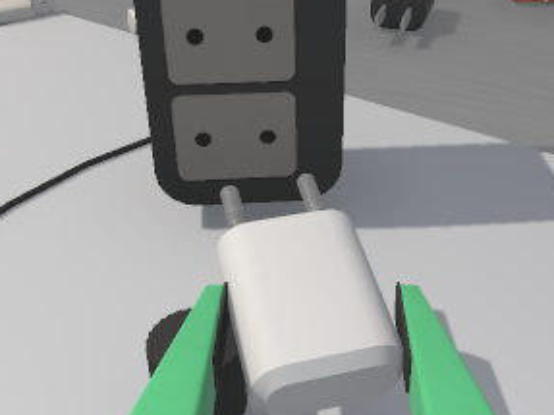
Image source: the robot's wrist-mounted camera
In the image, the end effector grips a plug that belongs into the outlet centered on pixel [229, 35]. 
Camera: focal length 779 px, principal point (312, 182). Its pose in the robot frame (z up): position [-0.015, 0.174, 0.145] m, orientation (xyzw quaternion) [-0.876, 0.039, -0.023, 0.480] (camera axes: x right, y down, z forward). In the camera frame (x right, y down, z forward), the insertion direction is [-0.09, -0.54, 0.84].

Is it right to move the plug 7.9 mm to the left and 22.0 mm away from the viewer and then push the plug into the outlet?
No. That move goes the wrong way. Swing the plug's back end 9.8° to the left and 12.0° toward the viewer, pivoting on its tip. Shift the plug 7.9 mm to the left and 22.0 mm toward the viewer. Then guide it straight in.
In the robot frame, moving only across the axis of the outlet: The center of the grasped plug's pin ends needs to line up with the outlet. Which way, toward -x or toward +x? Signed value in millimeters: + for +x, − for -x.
-7.9
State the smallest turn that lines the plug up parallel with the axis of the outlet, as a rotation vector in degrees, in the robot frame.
[-12, 0, -10]
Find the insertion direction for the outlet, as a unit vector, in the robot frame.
[0.00, 1.00, 0.00]
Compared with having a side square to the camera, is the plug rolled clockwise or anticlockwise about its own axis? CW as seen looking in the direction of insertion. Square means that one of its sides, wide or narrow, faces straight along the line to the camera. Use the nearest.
clockwise
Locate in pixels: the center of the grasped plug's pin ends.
(267, 184)
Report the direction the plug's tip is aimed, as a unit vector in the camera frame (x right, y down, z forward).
[-0.26, -0.68, 0.69]
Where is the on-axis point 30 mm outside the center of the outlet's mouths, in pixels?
(229, 82)
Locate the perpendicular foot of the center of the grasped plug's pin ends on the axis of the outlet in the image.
(230, 105)
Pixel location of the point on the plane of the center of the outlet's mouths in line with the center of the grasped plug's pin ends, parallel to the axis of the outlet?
(261, 106)
